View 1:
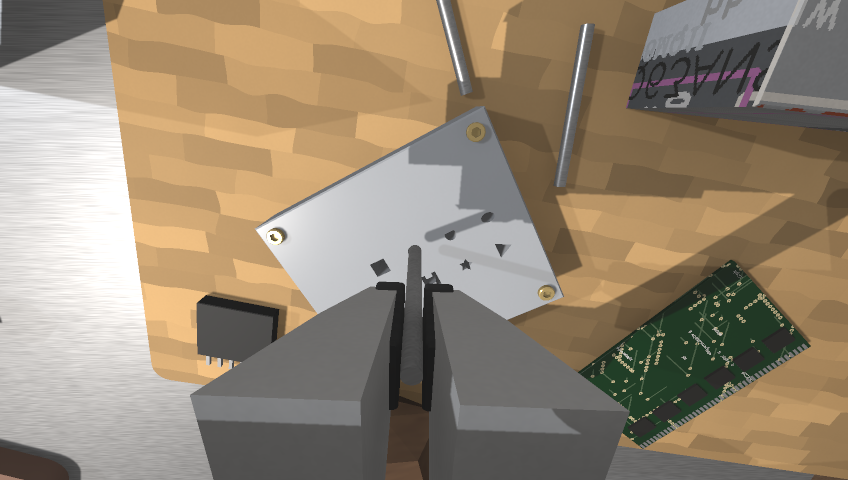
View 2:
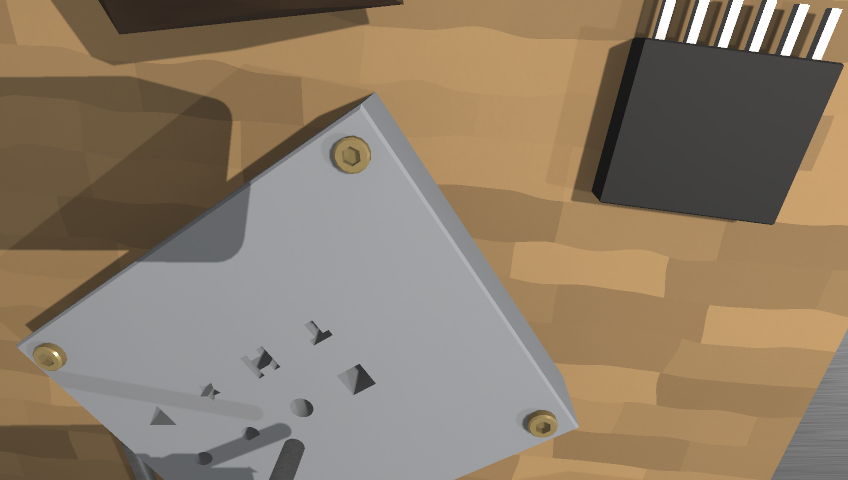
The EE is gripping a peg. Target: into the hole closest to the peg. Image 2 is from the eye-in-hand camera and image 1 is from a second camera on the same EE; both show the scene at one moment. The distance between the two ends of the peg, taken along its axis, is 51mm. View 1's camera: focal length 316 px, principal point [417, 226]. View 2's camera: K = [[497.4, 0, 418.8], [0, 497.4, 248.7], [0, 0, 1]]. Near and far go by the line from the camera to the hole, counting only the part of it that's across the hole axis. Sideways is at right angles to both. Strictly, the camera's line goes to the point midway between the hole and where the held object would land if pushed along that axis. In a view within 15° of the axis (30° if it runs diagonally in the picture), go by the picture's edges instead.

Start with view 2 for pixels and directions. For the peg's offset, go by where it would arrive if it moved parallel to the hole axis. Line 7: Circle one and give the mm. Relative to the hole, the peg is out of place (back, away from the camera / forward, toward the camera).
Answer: Back, away from the camera, 3.2 mm

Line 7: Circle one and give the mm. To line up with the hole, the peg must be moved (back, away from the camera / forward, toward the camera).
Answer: Forward, toward the camera, 3.2 mm

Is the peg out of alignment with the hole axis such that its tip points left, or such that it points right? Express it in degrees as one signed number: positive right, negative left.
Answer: 1

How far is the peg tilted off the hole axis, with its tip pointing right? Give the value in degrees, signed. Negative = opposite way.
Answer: 1

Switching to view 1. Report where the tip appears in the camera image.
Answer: [415, 250]

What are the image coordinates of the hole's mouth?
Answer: [414, 251]

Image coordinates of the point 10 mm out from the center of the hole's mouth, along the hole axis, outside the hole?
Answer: [414, 264]

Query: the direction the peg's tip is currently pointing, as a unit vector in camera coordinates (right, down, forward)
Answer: [0.00, -0.36, 0.93]

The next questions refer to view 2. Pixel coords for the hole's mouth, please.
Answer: [301, 407]

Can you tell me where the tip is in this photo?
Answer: [294, 446]

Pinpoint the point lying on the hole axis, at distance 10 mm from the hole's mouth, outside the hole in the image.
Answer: [286, 446]

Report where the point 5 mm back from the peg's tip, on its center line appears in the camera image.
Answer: [286, 467]

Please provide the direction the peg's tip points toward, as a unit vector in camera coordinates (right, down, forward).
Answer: [0.07, -0.39, 0.92]

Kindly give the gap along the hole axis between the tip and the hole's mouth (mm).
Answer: 6.7

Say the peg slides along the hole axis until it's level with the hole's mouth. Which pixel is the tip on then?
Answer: [303, 421]

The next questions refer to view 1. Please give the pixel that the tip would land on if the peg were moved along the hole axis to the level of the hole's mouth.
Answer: [415, 242]

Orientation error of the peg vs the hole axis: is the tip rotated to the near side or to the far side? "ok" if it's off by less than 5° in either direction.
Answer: ok
